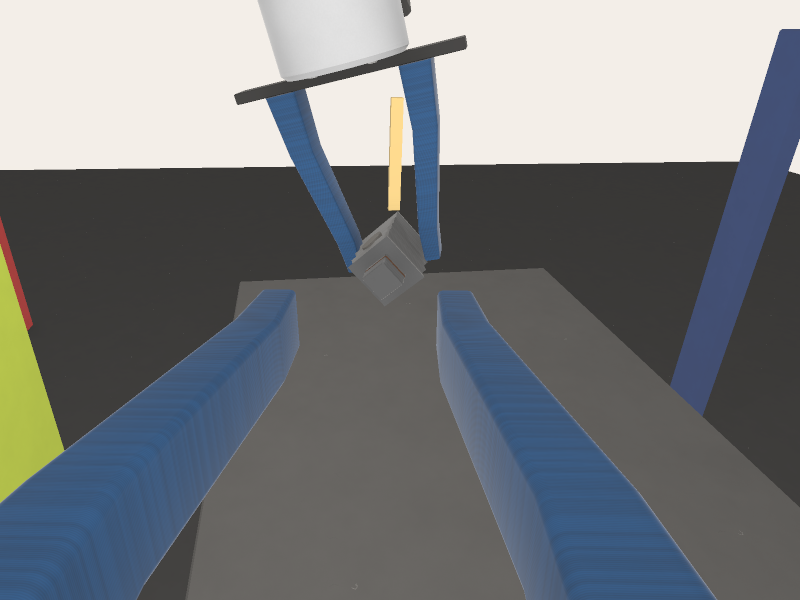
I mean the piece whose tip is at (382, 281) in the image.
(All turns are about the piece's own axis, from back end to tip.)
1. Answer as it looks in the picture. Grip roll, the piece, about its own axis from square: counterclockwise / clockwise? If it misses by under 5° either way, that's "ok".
Counterclockwise
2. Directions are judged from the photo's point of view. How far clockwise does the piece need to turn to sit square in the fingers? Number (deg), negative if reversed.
+28.9
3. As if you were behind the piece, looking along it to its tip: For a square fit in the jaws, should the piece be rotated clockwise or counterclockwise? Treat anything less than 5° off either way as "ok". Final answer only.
Counterclockwise
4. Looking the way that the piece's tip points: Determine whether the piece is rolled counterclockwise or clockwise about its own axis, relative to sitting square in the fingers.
Clockwise
